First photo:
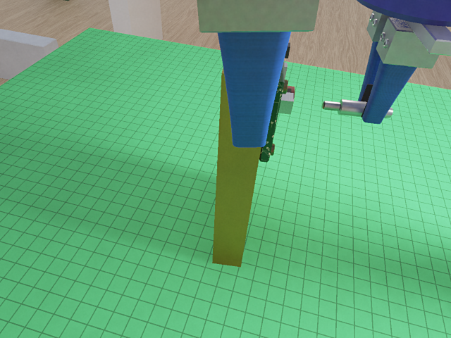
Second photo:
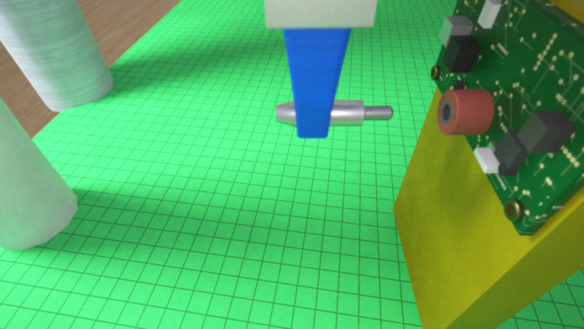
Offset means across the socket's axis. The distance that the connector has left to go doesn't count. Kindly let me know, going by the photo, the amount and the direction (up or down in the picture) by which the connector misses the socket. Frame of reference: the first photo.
Down, 1.3 mm
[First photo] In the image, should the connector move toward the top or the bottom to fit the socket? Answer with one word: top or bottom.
top
